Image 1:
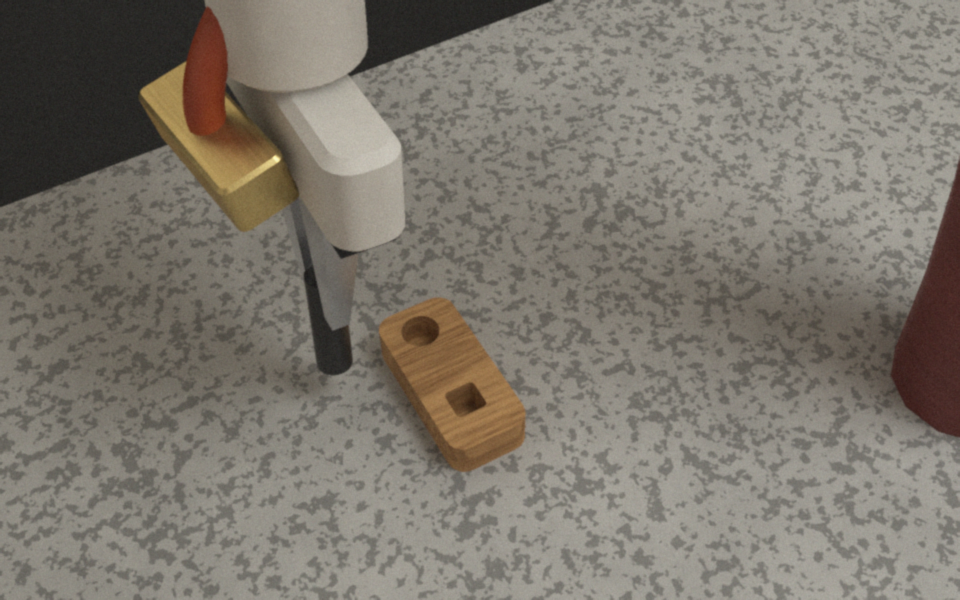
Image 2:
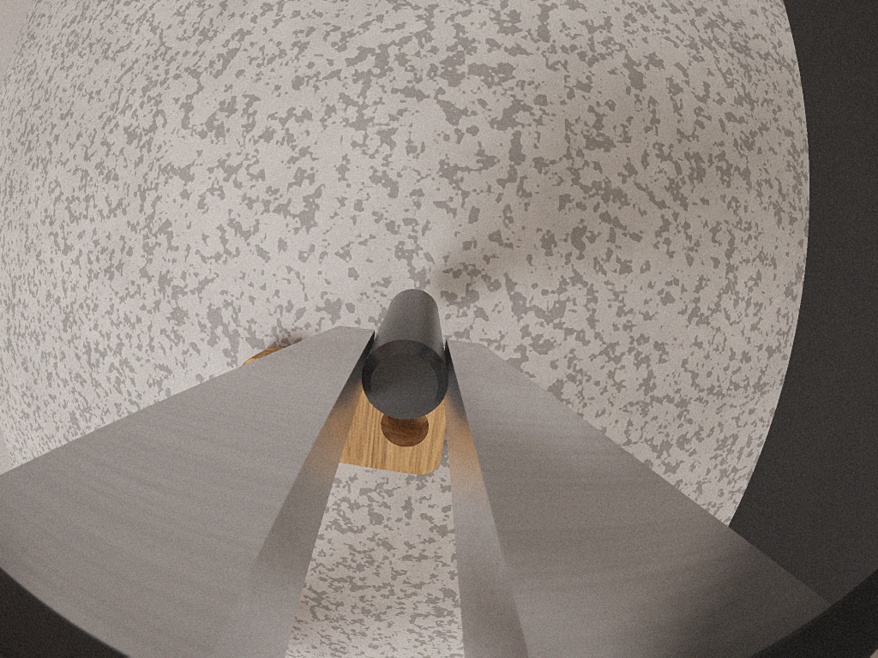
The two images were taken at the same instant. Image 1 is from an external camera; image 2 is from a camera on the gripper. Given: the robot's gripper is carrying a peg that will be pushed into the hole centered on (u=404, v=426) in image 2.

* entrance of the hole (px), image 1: [420, 331]
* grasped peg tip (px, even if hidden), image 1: [335, 364]
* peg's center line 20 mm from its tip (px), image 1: [331, 334]
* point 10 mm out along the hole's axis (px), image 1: [419, 317]
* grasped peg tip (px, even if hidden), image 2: [413, 312]
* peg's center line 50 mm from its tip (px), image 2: [406, 368]
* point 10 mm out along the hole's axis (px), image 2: [401, 438]
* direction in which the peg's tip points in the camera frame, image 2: [-0.03, -0.24, 0.97]
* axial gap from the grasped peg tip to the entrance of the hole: 5 mm
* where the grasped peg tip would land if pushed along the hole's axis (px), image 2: [414, 310]
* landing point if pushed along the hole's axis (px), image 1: [336, 370]
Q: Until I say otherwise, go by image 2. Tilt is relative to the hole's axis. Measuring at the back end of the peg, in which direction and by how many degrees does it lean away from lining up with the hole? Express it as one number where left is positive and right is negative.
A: -4.1°
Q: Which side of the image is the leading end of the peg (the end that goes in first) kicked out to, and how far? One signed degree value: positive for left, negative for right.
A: 4.1°
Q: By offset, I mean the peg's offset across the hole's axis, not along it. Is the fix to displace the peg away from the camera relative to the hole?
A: Yes
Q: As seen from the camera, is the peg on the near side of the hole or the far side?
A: near
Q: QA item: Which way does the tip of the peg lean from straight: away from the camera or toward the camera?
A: The tip leans 3.1° toward the camera.
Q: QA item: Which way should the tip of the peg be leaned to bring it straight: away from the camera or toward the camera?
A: The tip should be leaned 3.1° away from the camera.
